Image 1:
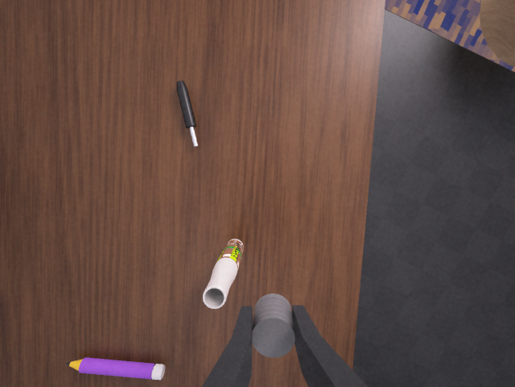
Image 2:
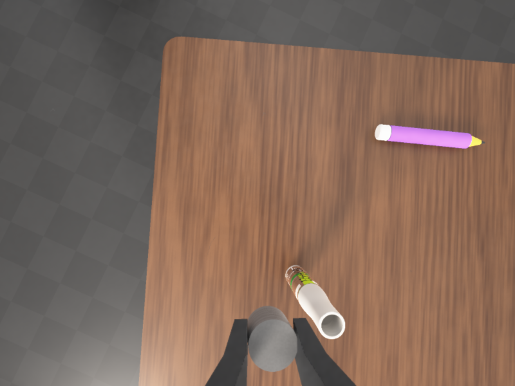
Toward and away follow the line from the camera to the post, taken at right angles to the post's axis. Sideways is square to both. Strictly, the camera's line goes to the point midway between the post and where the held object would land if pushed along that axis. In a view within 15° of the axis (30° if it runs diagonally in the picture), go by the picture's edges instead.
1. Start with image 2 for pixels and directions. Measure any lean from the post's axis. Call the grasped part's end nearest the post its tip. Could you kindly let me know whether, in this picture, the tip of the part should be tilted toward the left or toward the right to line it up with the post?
The tip should be tilted toward the right.

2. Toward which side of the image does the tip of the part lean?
Left

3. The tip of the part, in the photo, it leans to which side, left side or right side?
left

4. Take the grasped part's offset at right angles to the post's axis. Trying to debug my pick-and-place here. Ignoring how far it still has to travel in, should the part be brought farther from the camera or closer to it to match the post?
Farther

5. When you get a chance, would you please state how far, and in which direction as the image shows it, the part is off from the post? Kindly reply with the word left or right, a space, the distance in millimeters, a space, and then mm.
left 27.2 mm

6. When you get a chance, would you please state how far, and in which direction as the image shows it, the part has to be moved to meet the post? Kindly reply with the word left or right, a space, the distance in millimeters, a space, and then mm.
right 27.2 mm

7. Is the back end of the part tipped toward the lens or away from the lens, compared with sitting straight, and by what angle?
Toward the lens, 3.2°
